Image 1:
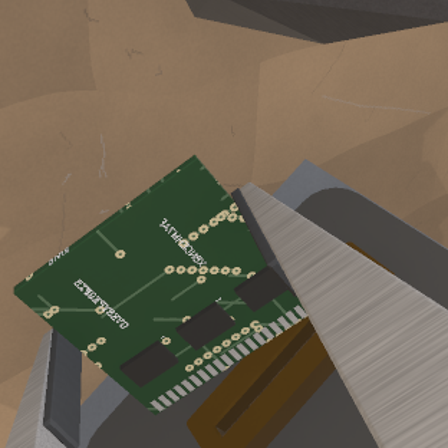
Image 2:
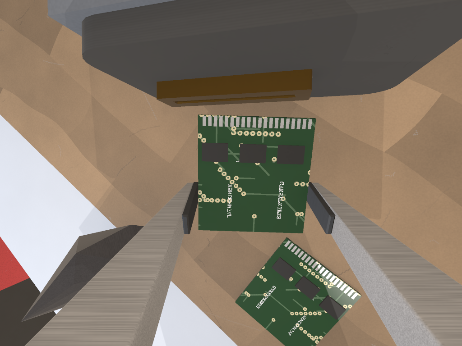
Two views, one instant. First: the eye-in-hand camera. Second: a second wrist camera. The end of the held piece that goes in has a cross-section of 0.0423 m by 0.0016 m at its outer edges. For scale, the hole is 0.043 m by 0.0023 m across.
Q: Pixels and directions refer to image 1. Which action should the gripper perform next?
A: Tilt the held piece's tail end 11° toward the bottom of the picture, pivoting on its leading end. Roll it 14° counterclockwise, as seen from its tail end. Move the held piece 9.2 mm right and 1.0 mm toward the top of the picture. Then guide it straight in.
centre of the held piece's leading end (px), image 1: (236, 359)
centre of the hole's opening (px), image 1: (287, 351)
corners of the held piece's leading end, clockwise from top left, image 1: (155, 408), (319, 300), (322, 306), (156, 415)
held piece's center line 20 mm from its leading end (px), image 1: (181, 304)
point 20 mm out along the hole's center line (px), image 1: (242, 314)
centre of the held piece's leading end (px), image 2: (256, 116)
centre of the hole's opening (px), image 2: (231, 99)
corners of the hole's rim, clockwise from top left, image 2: (174, 101), (294, 94), (294, 96), (177, 103)
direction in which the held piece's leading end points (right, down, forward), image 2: [0.03, -0.97, -0.24]
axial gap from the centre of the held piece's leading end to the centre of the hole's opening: 5.4 mm
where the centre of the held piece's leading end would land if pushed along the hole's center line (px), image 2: (257, 101)
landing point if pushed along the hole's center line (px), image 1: (248, 368)
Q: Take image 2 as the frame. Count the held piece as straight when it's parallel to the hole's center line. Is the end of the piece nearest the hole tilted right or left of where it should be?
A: right
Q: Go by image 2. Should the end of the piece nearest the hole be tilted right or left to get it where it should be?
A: left
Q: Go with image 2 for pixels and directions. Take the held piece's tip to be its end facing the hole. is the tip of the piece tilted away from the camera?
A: no
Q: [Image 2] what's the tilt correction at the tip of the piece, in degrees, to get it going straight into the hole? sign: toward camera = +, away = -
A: -11°
